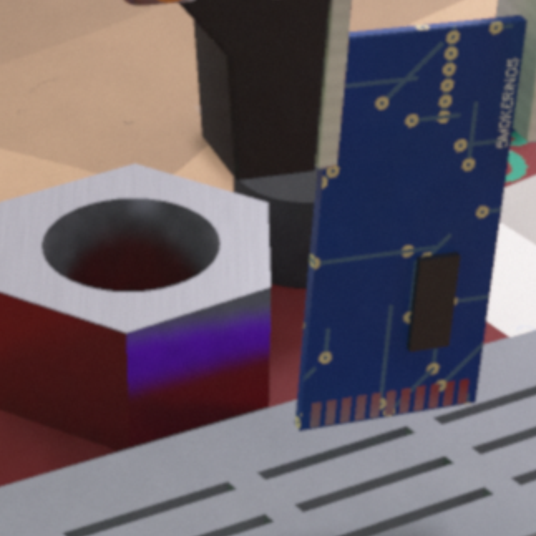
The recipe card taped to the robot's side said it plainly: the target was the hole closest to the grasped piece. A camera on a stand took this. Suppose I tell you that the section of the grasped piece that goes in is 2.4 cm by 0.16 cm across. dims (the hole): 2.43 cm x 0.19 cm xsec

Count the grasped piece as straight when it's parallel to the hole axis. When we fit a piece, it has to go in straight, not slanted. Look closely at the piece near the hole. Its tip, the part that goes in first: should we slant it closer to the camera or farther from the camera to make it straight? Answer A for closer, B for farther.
A

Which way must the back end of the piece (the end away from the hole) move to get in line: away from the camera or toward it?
Away from the camera

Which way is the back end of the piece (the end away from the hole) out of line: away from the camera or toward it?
Toward it

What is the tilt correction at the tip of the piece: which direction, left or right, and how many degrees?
Left, 2°

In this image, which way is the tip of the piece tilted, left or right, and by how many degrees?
Right, 2 degrees

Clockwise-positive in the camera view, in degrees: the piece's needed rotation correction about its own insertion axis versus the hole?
-14°

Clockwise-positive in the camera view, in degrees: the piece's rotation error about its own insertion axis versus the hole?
14°
